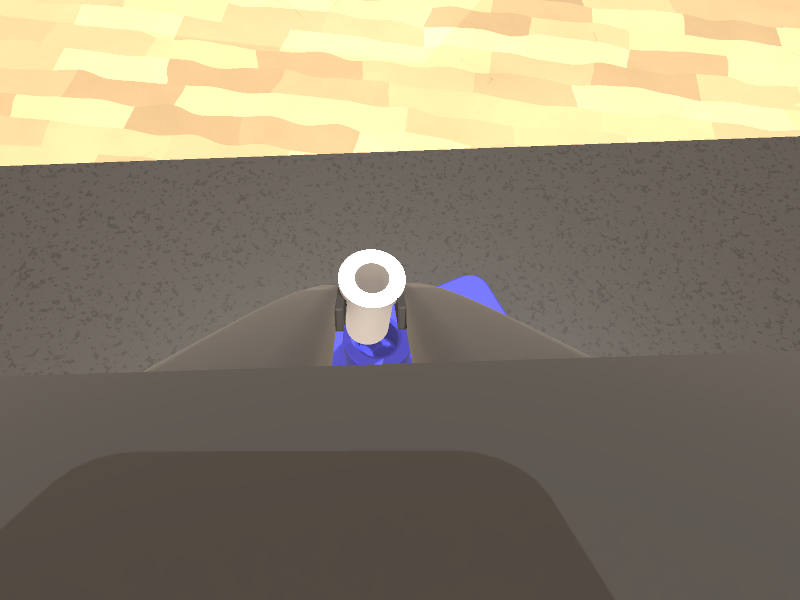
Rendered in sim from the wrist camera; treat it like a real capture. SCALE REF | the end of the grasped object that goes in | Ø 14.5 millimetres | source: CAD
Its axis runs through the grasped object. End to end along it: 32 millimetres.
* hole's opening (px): [377, 336]
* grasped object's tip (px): [367, 324]
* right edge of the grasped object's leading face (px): [388, 325]
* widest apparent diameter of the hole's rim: 42 px
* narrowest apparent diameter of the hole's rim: 38 px
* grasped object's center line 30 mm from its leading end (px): [371, 281]
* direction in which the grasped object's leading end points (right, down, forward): [-0.09, 0.46, 0.88]
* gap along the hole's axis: 9.5 mm
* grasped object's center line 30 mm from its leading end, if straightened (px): [367, 281]
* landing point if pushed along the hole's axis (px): [367, 336]
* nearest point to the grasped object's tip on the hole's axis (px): [378, 325]
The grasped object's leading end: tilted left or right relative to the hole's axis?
left
